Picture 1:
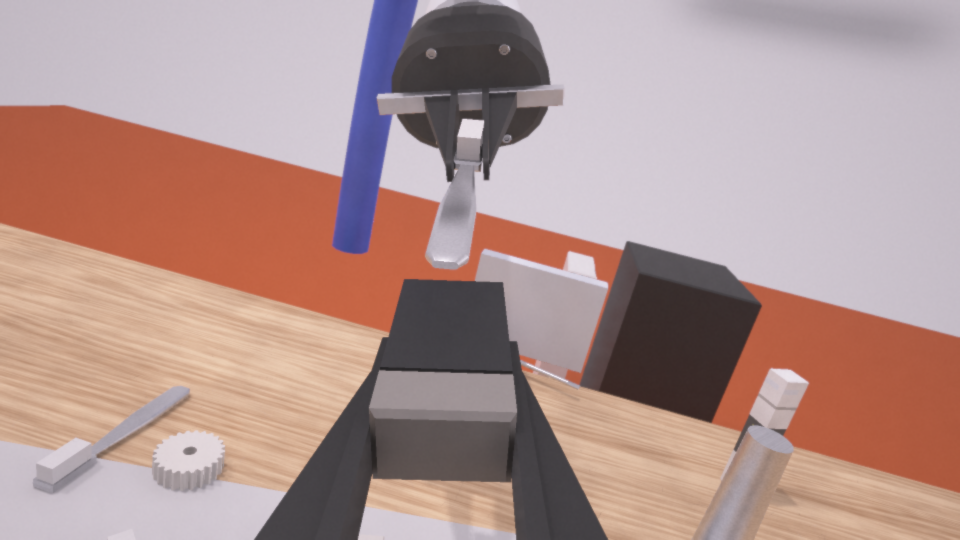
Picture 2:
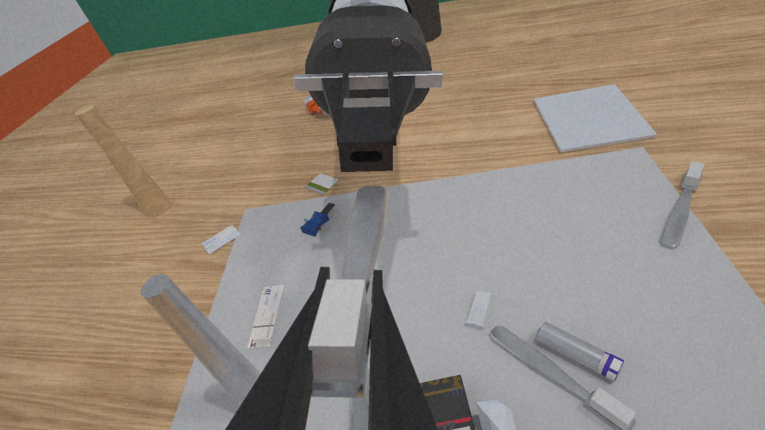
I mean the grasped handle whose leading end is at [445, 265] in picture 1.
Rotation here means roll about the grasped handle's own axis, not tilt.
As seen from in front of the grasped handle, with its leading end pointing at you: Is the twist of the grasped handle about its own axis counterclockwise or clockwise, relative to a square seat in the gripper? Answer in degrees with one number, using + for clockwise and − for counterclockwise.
7

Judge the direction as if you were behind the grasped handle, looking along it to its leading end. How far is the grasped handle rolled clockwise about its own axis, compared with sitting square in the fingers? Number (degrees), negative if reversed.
-7
